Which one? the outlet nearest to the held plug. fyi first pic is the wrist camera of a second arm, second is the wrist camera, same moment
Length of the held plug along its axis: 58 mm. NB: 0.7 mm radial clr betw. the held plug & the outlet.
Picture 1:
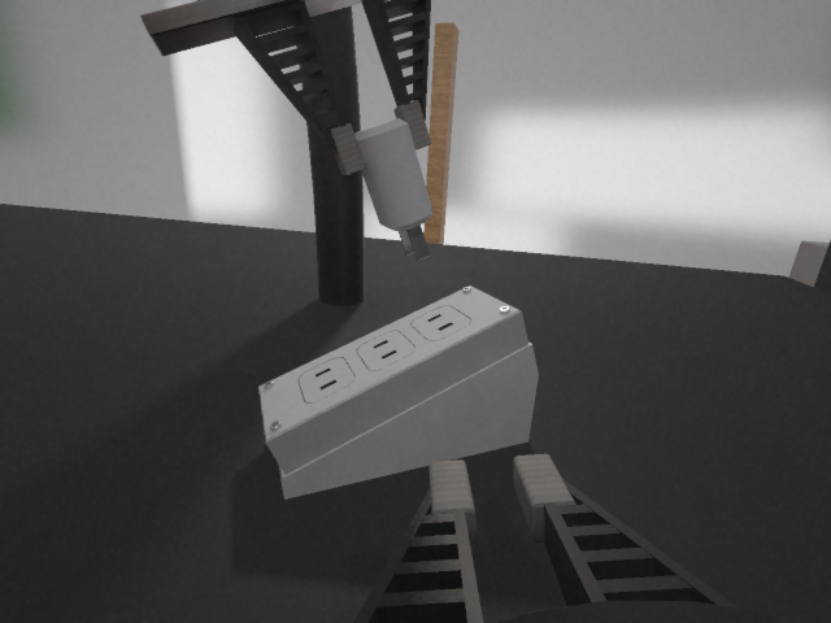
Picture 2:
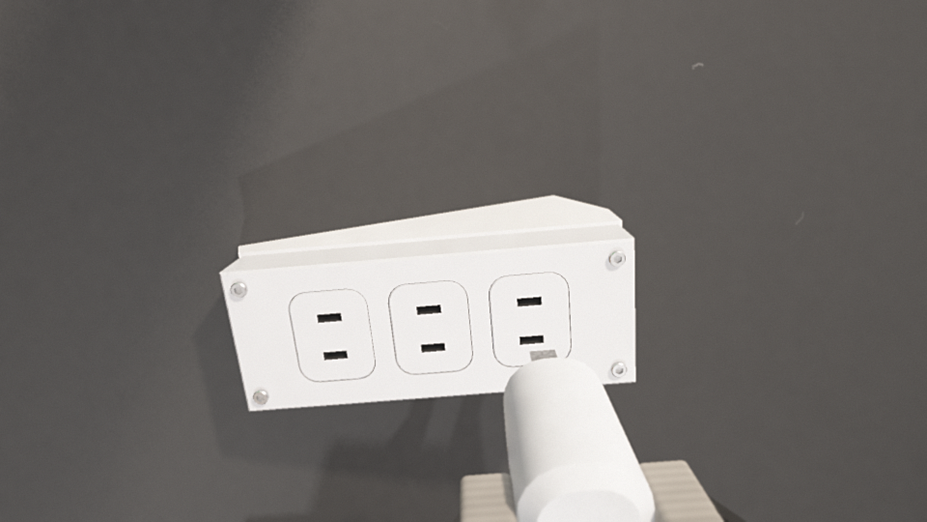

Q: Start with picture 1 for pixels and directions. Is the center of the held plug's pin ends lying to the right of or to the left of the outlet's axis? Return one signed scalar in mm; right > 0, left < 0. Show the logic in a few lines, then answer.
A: Tip at (417, 255), outlet at (439, 322)
Gap along the axis ≈ 36.7 mm
Pushed straight in, it lands at (438, 322)
Its miss has a component of 1.3 px left
Scale that way ≈ 2.0 px/mm
Offset = 1.3 / 2.0 = 0.6 mm
So: -0.6
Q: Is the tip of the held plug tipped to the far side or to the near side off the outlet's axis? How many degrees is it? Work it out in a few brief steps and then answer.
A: If it were straight, the held plug would be seen about 72° from end-on
It's seen about 72° from end-on
Its rear end leans 72 - 72 = 0°
So: 0°
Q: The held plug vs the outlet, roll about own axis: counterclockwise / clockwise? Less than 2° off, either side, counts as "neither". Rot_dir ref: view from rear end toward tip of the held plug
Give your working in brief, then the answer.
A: Across its tip, its midline runs from (411, 258) to (423, 253)
Matched to the outlet, that would run from (411, 258) to (423, 253)
So it's rolled about 0°
So: neither
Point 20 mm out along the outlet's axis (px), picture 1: (428, 287)
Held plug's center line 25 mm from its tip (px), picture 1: (401, 203)
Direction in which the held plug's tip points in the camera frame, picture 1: [0.29, 0.86, 0.42]
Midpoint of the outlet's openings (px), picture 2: (530, 321)
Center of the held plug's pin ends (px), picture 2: (543, 375)
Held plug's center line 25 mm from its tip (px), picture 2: (558, 431)
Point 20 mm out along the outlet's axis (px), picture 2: (538, 348)
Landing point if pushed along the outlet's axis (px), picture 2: (528, 320)
